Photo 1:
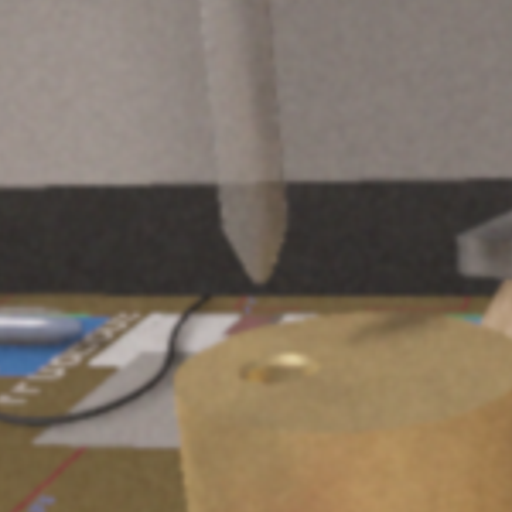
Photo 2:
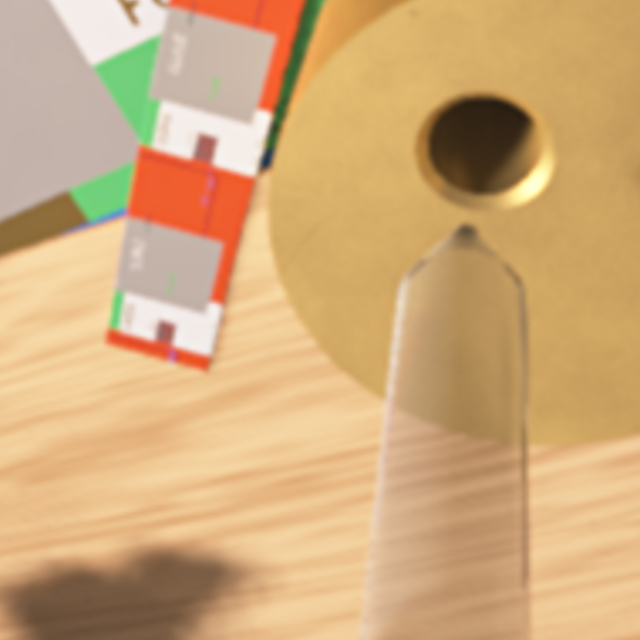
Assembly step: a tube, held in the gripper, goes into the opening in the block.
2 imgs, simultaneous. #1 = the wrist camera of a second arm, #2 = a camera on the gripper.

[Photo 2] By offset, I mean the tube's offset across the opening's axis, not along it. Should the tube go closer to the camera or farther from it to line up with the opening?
Farther
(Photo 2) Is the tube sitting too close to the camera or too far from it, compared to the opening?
Too close
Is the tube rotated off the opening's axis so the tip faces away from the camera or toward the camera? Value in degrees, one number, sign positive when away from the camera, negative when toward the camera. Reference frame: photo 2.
0
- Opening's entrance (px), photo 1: [278, 368]
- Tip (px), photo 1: [260, 279]
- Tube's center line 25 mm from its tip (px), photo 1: [251, 184]
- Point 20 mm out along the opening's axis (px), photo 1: [272, 296]
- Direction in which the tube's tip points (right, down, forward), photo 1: [0.05, 0.95, 0.32]
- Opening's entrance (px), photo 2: [484, 152]
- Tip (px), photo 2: [466, 236]
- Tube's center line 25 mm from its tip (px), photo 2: [459, 355]
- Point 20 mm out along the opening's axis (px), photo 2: [482, 225]
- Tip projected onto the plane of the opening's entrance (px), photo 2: [471, 144]
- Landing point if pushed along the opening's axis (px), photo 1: [269, 370]
